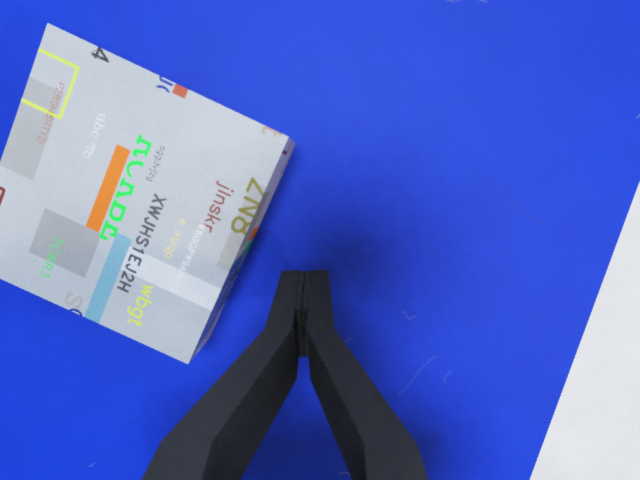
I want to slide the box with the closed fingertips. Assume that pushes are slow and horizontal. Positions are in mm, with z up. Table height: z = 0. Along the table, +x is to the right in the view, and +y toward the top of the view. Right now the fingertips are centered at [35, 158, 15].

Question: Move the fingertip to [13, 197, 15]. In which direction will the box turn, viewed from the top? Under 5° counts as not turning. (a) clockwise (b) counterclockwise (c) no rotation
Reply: b

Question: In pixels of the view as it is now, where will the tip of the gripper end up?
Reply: [236, 174]

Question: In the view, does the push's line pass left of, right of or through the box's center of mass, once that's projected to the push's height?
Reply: Right of it
